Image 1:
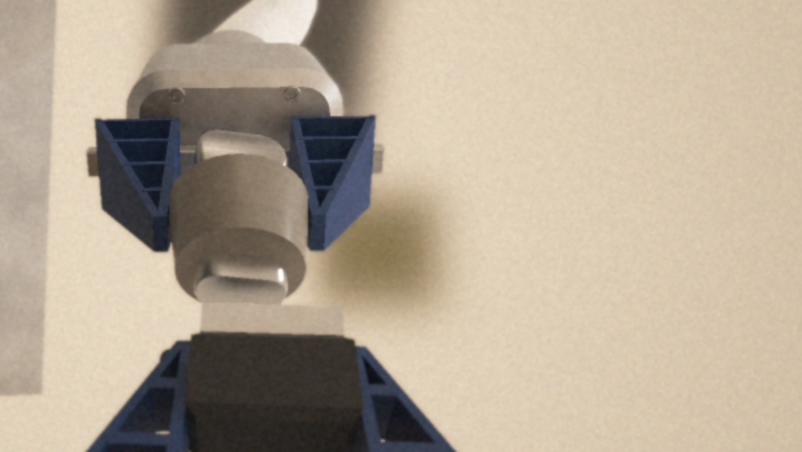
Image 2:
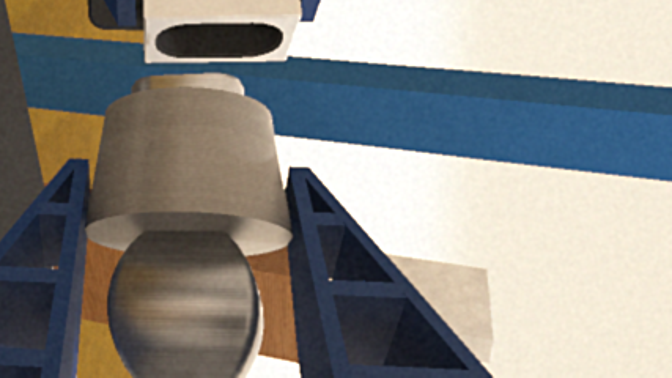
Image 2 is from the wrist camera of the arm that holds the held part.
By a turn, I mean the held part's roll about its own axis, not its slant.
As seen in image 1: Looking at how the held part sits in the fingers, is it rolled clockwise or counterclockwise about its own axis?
clockwise

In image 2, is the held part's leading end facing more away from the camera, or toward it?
away

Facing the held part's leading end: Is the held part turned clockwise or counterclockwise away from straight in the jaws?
clockwise

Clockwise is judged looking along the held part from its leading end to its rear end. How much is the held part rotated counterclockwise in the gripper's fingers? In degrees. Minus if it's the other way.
-10
